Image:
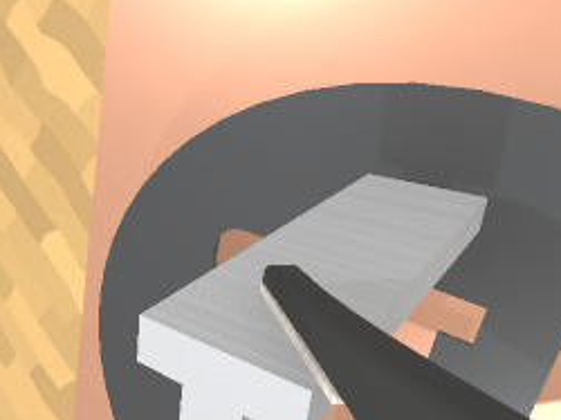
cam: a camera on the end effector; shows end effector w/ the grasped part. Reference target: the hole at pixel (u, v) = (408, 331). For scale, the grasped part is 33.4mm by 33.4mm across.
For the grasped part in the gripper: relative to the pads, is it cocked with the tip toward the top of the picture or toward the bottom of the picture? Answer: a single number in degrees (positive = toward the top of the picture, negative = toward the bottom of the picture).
0
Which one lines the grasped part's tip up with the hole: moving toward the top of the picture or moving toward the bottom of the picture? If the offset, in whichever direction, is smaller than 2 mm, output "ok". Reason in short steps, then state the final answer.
Tip at (413, 234), hole at (408, 331)
Gap along the axis ≈ 12.4 mm
Pushed straight in, it lands at (426, 224)
Its miss has a component of 107.3 px toward the top of the picture
Scale that way ≈ 2.69 px/mm
Offset = 107.3 / 2.69 = 39.9 mm
Answer: Down
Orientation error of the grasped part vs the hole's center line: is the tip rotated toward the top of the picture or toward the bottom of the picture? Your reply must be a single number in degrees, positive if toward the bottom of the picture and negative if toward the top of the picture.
-1
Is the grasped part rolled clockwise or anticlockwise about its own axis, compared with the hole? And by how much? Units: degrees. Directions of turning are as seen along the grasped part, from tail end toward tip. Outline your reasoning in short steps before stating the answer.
Across its tip, its midline runs from (359, 221) to (474, 249)
Matched to the hole, that would run from (360, 217) to (473, 253)
So it's rolled about 4° anticlockwise
Answer: 4 deg anticlockwise
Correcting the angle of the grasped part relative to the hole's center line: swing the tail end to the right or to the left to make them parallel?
Left
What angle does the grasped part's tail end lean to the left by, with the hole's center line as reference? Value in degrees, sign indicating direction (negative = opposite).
-2
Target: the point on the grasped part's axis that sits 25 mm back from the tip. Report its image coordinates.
(387, 258)
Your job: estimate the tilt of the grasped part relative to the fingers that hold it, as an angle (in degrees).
44
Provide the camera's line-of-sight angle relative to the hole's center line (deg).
29
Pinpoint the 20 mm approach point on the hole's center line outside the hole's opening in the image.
(387, 353)
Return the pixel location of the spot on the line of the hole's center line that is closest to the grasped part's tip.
(396, 344)
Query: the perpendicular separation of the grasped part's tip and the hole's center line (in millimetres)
39.9
